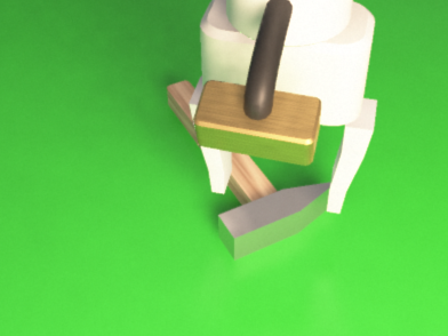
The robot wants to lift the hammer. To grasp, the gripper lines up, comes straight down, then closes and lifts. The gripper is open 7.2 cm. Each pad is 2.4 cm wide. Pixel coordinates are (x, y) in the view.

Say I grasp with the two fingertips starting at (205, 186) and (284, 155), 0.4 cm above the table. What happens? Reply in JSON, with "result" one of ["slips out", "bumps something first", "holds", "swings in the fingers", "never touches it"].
{"result": "holds"}
